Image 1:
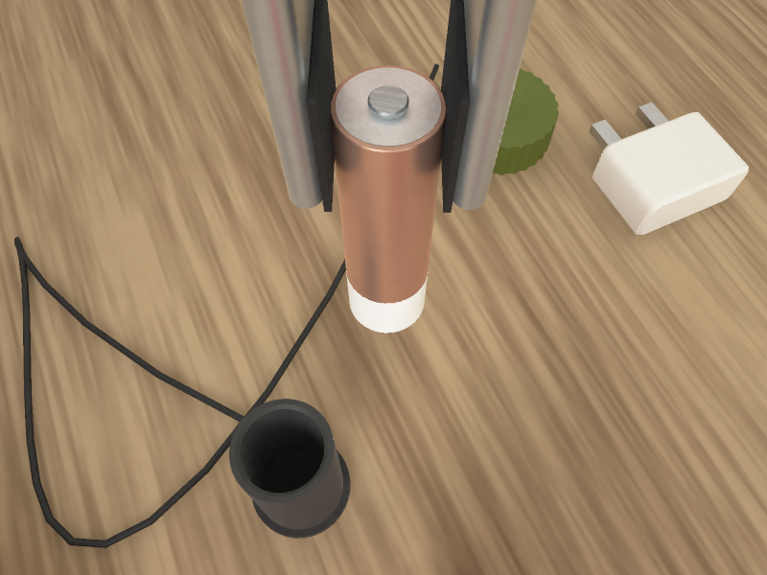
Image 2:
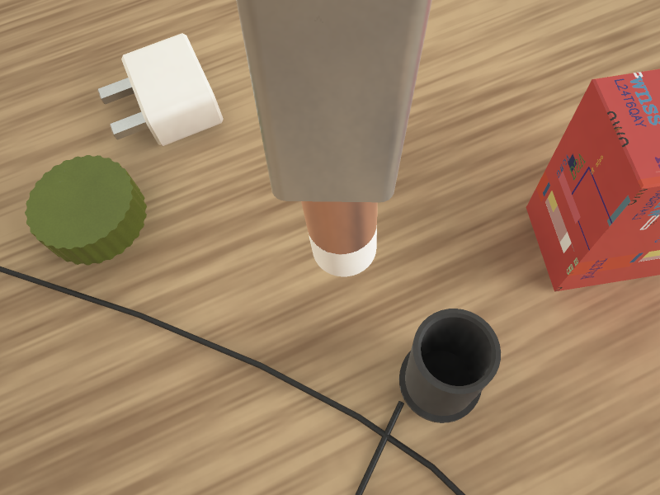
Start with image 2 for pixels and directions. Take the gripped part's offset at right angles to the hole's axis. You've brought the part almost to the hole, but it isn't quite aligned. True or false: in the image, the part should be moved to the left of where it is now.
False
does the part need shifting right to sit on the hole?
yes
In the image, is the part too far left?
Yes
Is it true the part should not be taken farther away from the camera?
Yes
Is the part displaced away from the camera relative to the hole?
Yes
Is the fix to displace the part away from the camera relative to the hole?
No
